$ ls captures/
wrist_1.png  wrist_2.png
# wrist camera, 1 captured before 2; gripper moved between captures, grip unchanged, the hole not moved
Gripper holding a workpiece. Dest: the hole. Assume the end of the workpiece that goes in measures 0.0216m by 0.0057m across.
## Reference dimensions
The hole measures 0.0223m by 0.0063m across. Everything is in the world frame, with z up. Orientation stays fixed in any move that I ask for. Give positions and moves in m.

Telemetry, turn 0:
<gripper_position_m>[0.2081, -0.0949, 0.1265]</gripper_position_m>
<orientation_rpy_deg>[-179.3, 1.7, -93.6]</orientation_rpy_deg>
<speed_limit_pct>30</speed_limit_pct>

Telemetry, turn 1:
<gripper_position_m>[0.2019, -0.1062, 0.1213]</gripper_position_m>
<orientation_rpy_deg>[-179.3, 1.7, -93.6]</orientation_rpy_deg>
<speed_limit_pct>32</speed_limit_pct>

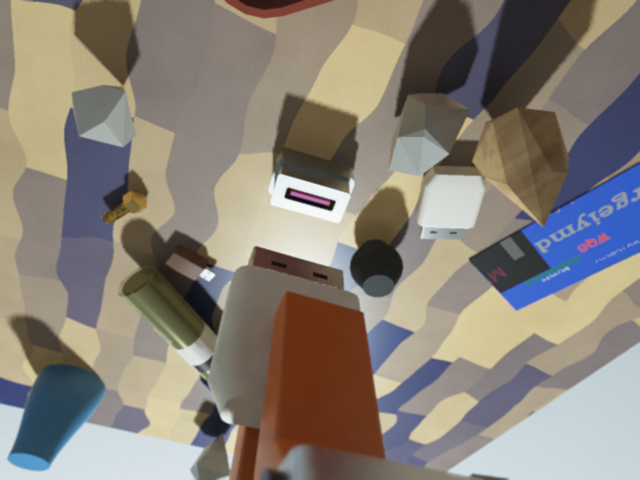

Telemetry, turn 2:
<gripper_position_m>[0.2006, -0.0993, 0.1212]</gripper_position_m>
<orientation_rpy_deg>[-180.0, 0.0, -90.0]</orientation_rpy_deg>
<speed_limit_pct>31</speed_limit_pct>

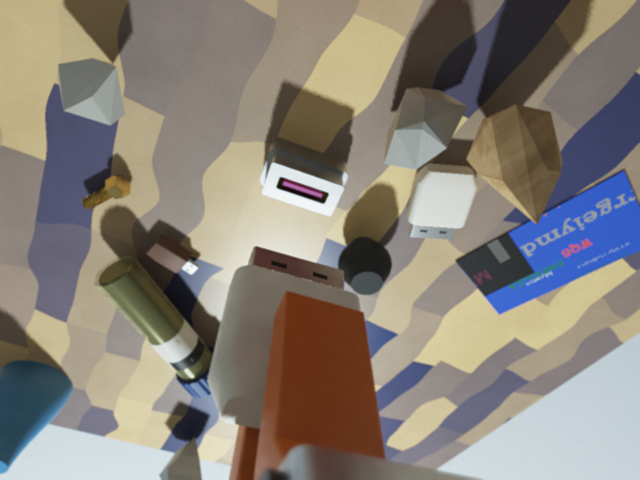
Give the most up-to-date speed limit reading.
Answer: 31%

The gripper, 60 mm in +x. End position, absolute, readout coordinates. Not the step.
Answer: [0.2606, -0.0993, 0.1212]
